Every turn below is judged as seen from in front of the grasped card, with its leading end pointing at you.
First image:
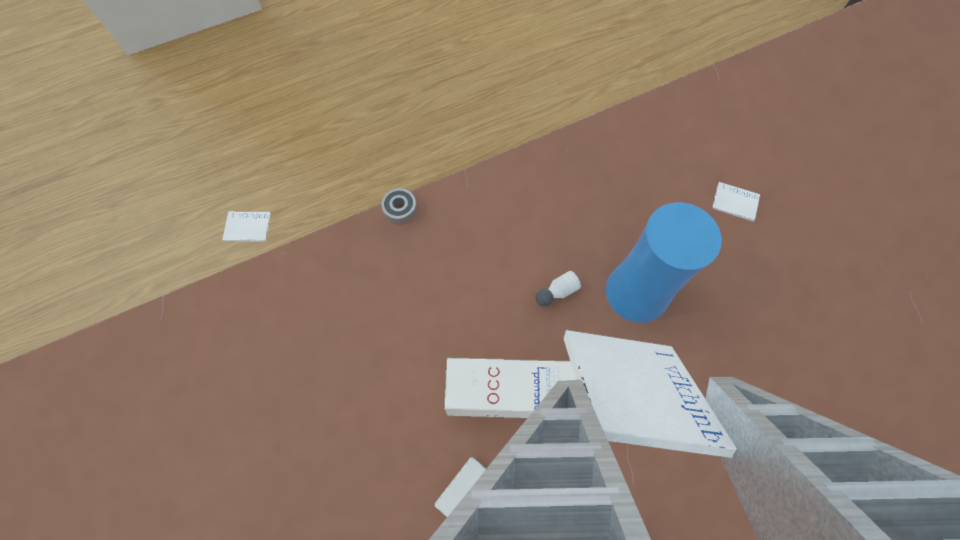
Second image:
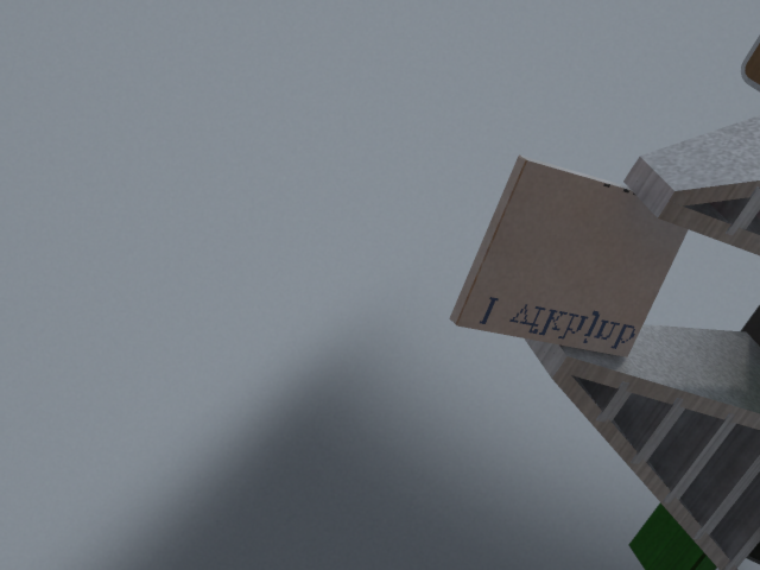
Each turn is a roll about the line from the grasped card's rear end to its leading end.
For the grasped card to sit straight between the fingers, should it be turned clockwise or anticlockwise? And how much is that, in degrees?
Clockwise, 11°
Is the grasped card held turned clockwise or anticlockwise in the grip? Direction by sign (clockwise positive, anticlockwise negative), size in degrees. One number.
-11
